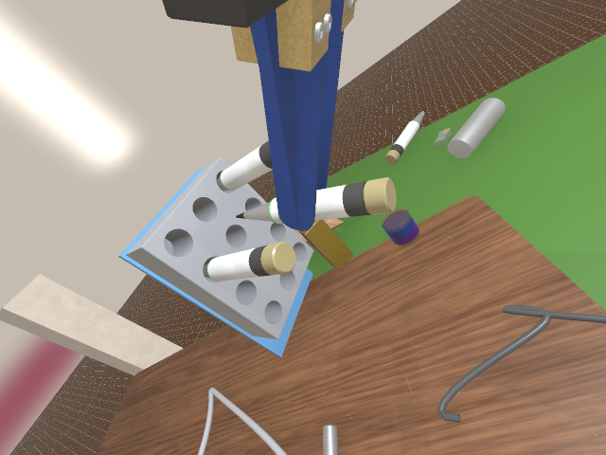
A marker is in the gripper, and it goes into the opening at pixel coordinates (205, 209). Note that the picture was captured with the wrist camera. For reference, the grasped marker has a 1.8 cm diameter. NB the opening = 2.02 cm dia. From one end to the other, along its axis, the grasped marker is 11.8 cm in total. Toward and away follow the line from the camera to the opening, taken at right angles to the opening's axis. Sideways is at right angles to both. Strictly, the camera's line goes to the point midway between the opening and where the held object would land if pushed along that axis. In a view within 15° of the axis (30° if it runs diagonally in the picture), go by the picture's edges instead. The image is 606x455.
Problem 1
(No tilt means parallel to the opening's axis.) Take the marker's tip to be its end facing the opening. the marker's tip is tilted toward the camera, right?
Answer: yes
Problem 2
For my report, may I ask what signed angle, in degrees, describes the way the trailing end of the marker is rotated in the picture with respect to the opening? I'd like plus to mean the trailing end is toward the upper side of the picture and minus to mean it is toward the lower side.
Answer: -10°
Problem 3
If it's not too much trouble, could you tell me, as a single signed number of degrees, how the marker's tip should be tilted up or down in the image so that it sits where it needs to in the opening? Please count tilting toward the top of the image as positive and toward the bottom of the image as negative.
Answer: -10°
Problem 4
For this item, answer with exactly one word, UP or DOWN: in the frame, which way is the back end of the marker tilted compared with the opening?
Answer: DOWN
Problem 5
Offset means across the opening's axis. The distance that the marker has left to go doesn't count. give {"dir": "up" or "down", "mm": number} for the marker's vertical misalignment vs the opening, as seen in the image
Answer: {"dir": "down", "mm": 15.0}
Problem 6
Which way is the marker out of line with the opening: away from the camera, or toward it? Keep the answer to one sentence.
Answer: It is out of line away from the camera.
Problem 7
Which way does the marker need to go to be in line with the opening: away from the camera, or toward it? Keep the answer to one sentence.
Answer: It needs to go toward the camera.
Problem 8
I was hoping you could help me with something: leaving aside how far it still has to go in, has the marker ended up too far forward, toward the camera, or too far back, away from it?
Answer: back
